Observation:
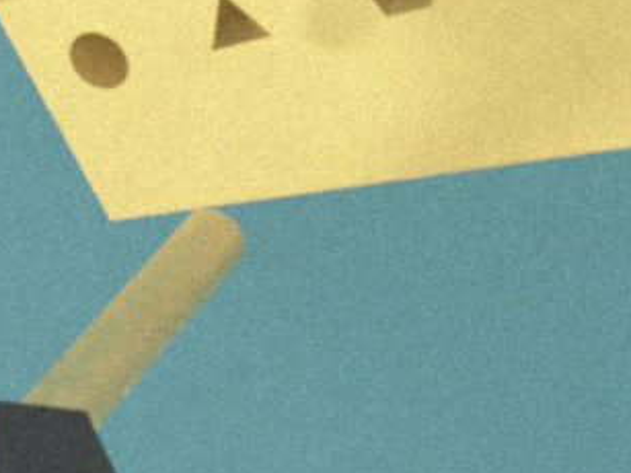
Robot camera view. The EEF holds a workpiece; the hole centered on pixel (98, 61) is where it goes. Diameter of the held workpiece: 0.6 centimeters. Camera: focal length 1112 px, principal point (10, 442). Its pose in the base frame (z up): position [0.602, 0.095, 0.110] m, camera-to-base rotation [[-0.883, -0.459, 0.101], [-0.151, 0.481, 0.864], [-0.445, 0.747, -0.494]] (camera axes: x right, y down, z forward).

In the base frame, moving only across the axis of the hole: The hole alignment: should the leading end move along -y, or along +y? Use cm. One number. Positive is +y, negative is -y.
0.52
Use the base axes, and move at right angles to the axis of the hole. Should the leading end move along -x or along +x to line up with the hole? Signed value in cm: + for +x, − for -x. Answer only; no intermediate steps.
1.98
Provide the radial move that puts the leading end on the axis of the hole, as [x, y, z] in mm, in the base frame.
[19.8, 5.2, 0.0]
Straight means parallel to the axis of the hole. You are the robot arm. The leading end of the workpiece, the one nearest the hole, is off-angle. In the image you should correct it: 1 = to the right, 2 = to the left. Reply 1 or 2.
2
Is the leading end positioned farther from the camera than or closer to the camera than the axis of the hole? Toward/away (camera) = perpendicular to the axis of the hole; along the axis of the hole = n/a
closer
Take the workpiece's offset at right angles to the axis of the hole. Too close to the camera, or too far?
Too close.
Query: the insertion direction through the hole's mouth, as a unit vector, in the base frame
[0.00, 0.00, -1.00]
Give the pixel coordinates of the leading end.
(218, 232)
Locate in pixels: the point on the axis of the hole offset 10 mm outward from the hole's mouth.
(58, 118)
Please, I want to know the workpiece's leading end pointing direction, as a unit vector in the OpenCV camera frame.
[0.59, -0.66, 0.47]
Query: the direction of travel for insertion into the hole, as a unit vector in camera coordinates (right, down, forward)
[0.44, -0.75, 0.49]
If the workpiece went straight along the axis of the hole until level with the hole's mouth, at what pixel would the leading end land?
(287, 104)
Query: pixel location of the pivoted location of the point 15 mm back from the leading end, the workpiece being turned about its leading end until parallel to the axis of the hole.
(156, 349)
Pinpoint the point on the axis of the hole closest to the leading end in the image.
(17, 177)
